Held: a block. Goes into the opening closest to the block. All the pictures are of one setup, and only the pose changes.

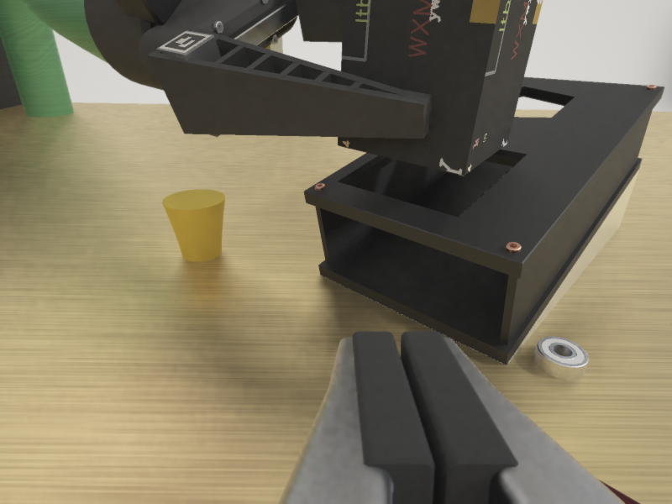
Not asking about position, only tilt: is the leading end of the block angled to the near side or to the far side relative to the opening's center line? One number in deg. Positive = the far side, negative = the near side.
-8
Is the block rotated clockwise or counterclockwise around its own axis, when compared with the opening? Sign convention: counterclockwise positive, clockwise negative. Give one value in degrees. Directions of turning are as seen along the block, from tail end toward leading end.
7
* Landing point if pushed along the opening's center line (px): [425, 170]
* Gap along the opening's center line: 12.0 mm

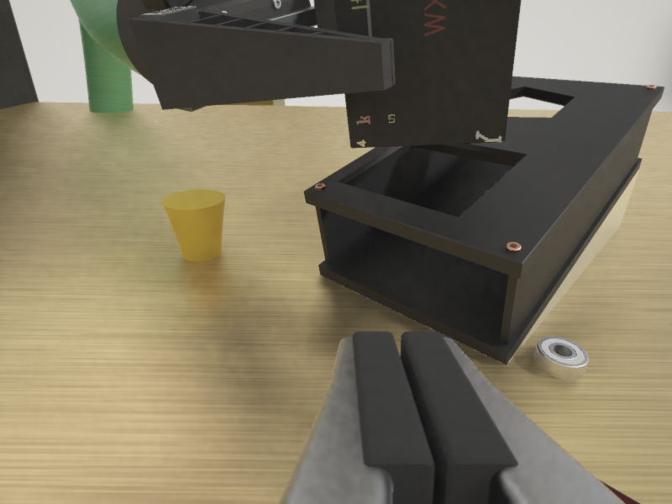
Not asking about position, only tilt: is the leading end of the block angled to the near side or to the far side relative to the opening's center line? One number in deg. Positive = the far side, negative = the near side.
1
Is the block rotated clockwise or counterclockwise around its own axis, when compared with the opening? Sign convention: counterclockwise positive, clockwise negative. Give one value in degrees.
31
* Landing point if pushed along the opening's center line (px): [427, 171]
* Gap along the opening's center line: 24.2 mm

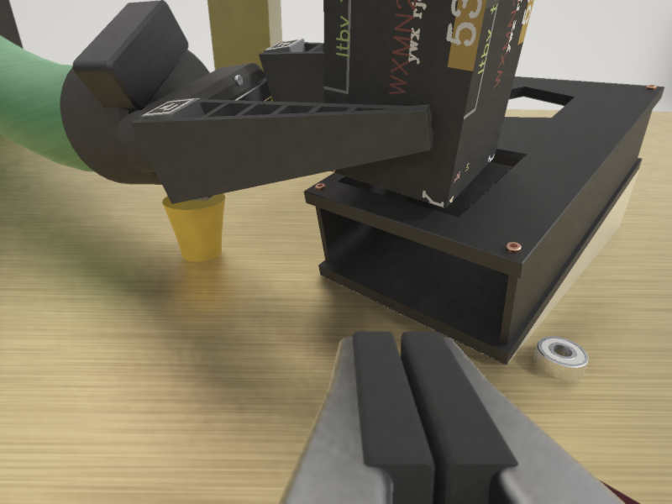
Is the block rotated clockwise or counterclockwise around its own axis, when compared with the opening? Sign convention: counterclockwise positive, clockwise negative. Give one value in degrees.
7
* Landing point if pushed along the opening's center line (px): [412, 174]
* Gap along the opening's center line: 5.5 mm

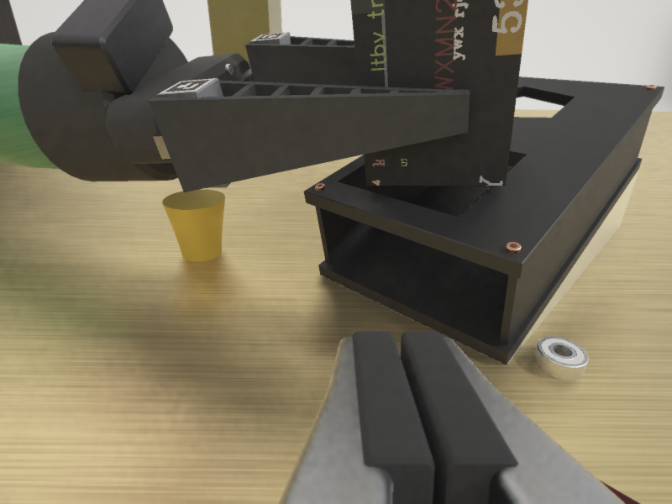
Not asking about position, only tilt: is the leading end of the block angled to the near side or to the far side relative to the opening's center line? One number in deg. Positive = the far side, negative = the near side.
-1
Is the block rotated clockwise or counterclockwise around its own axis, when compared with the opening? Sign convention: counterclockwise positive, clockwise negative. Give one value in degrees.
29
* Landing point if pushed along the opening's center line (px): [436, 163]
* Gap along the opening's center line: 2.5 mm

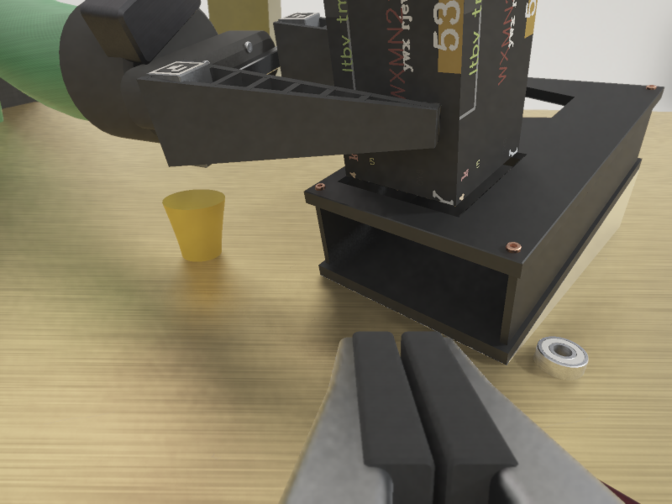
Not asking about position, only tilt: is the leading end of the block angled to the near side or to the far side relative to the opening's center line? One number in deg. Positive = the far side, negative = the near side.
0
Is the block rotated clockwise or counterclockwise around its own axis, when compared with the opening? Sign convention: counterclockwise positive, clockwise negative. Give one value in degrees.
0
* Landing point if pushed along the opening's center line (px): [431, 167]
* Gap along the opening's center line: 1.8 mm

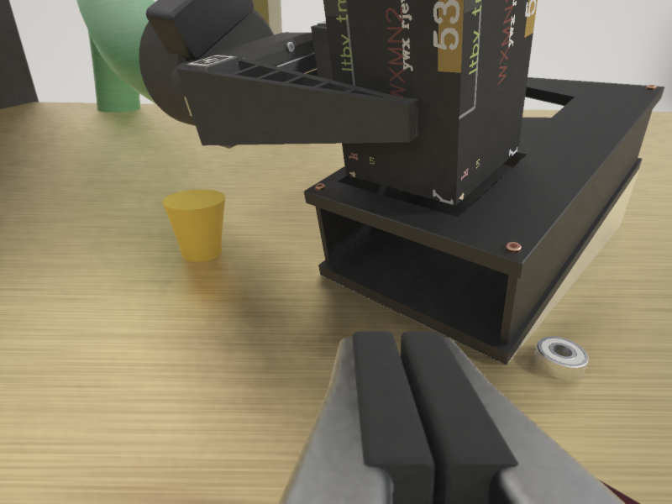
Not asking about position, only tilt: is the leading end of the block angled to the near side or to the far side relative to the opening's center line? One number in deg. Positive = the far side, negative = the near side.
0
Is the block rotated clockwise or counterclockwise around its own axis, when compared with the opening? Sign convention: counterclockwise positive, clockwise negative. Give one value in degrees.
0
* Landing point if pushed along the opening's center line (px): [431, 168]
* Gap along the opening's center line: 2.1 mm

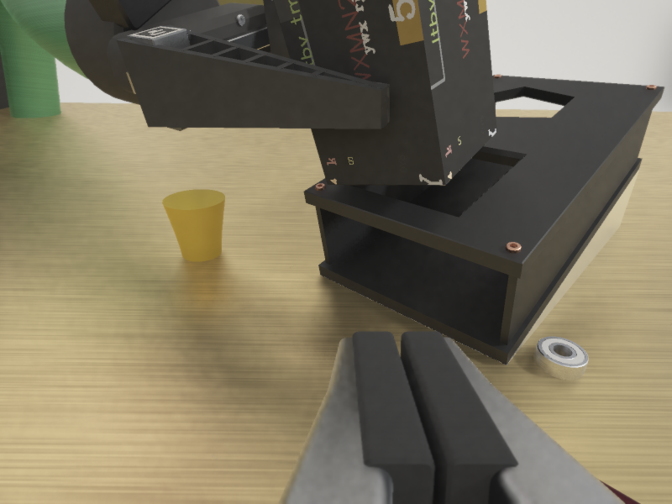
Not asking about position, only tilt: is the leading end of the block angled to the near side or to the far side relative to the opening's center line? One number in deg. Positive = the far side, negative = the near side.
-6
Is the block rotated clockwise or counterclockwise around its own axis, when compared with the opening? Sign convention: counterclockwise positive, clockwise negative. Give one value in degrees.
7
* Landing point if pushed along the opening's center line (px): [412, 174]
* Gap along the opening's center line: 7.6 mm

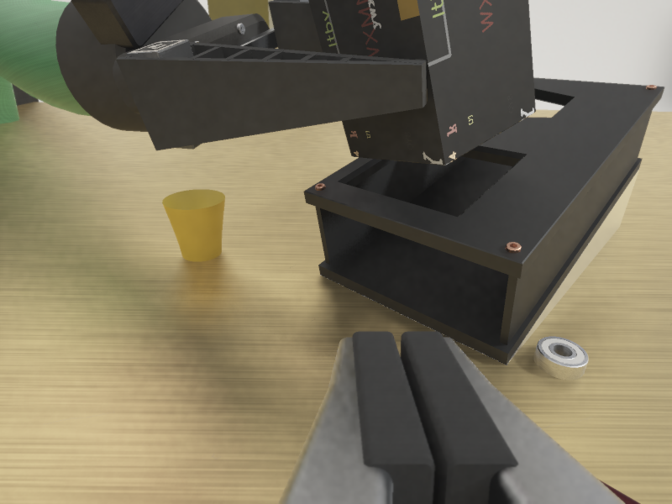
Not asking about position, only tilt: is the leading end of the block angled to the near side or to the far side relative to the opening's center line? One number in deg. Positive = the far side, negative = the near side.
-6
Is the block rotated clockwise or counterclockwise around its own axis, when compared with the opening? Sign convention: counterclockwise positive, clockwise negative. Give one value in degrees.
-10
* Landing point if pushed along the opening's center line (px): [438, 168]
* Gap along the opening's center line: 15.3 mm
